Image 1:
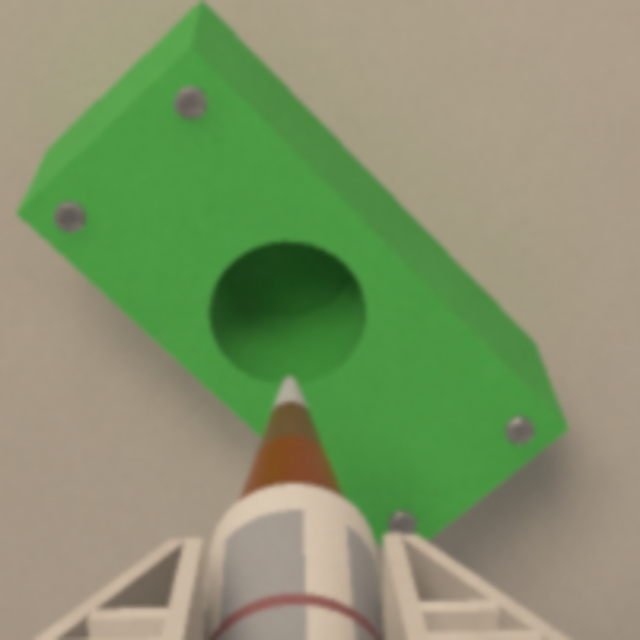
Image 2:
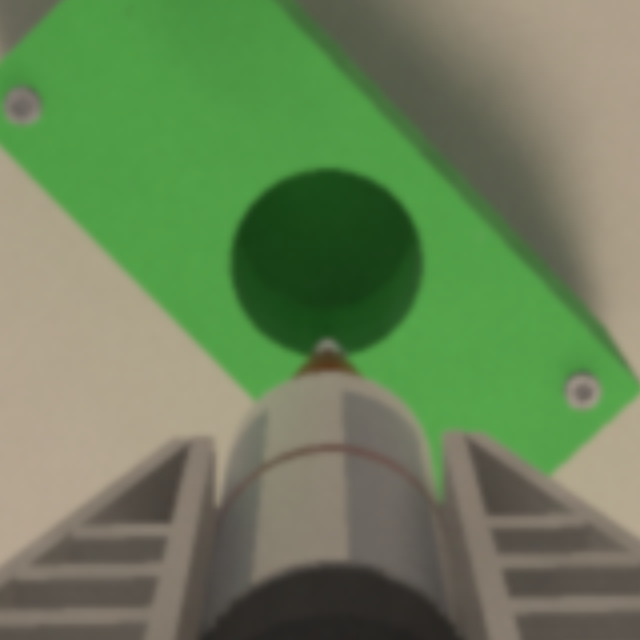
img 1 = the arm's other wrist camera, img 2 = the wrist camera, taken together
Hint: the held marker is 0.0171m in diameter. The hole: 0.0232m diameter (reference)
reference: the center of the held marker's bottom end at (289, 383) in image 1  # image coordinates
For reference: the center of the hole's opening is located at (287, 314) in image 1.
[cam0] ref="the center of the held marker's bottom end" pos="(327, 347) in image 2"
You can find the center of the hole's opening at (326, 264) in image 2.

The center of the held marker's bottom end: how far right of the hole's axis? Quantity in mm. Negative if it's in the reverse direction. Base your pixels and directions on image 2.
-0.1
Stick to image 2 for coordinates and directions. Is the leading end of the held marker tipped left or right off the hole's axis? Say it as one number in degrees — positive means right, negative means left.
0.1
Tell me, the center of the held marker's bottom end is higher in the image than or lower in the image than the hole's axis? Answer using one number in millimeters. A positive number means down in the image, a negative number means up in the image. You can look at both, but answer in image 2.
2.8
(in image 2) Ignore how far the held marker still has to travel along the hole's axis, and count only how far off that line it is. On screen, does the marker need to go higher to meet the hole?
Yes
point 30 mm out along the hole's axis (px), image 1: (289, 409)
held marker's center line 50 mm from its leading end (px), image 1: (294, 614)
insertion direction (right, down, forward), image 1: [-0.03, -0.40, 0.92]
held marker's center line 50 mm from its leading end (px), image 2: (329, 516)
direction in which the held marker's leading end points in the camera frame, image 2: [-0.03, -0.15, 0.99]
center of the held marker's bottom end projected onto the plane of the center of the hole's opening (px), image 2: (326, 286)
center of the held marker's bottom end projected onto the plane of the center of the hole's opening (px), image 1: (288, 297)
